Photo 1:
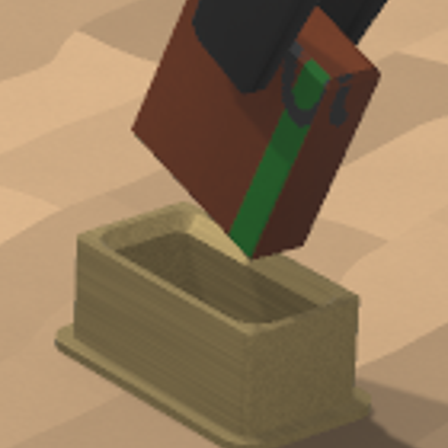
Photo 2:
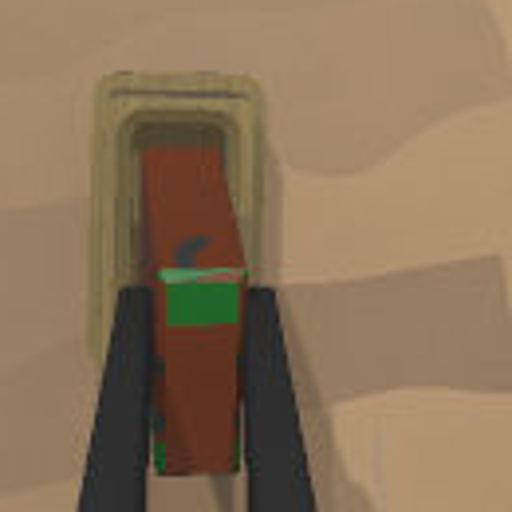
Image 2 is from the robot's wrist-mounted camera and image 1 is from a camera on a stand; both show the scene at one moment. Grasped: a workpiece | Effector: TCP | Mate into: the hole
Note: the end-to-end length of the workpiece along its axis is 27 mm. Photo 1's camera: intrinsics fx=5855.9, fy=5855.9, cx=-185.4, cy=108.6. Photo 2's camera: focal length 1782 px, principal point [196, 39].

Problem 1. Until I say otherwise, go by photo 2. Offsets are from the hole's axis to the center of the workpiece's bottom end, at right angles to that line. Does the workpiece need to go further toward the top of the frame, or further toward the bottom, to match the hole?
Further toward the bottom
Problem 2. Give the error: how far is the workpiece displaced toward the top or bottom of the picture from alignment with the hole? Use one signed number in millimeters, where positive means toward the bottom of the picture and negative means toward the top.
-1.0 mm
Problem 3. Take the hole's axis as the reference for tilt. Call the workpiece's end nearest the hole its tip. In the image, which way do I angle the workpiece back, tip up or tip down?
Tip down
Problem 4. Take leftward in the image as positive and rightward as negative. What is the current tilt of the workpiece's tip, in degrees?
4°
